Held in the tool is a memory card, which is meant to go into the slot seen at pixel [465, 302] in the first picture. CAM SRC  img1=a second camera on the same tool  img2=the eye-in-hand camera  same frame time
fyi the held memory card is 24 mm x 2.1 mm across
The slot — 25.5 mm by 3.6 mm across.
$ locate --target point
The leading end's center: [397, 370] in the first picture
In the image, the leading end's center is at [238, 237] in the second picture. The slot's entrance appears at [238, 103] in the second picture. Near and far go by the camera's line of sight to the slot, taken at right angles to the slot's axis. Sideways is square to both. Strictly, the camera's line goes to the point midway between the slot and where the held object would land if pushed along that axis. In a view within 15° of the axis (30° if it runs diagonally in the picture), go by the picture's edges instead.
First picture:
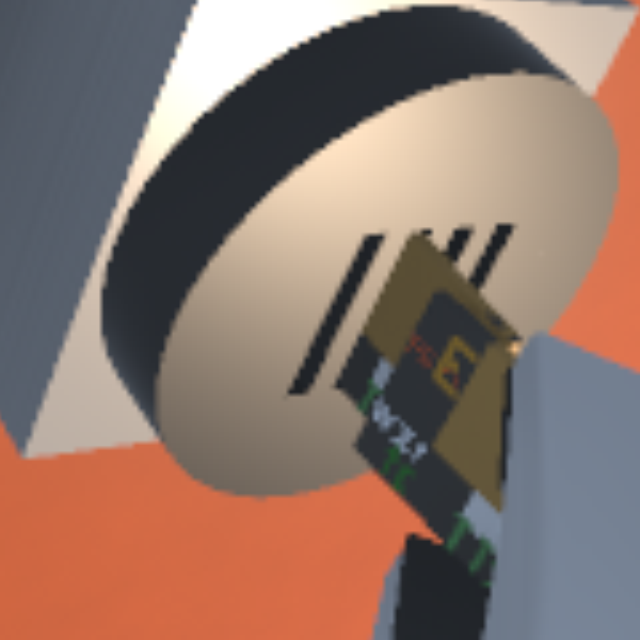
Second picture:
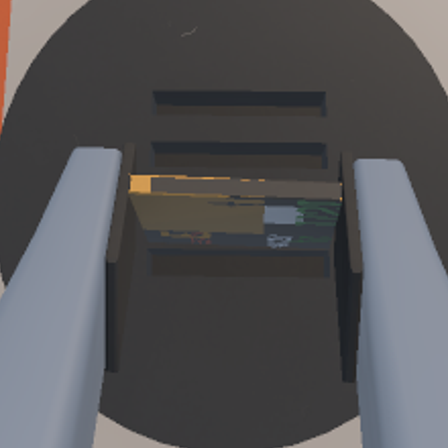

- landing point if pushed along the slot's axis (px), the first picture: [351, 315]

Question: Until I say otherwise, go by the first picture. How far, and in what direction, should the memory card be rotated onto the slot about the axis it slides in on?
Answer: 2 degrees counterclockwise

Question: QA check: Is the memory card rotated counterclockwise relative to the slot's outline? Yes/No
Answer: No
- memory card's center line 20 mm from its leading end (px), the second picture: [236, 208]
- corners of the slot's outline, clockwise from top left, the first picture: [497, 225], [516, 223], [435, 373], [415, 376]
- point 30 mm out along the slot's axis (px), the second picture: [240, 61]
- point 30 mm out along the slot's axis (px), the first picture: [613, 461]

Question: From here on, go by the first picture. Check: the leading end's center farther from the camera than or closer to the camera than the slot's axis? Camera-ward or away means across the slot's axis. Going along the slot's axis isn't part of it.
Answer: closer

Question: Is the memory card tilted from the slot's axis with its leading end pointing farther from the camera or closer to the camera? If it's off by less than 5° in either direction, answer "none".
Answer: none

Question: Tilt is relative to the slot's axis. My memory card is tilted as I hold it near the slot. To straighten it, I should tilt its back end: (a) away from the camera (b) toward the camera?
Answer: b
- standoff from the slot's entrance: 0.98 cm

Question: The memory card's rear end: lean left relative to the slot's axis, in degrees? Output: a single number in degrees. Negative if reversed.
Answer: -4

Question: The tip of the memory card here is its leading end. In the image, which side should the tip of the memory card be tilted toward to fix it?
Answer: Right
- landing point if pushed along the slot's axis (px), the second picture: [238, 243]
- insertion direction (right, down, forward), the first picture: [-0.60, -0.53, 0.60]
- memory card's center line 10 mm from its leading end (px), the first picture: [453, 426]

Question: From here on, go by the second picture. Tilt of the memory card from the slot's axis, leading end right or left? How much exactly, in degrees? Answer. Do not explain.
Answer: 1° right

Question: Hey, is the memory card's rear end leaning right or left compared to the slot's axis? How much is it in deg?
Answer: 1° left
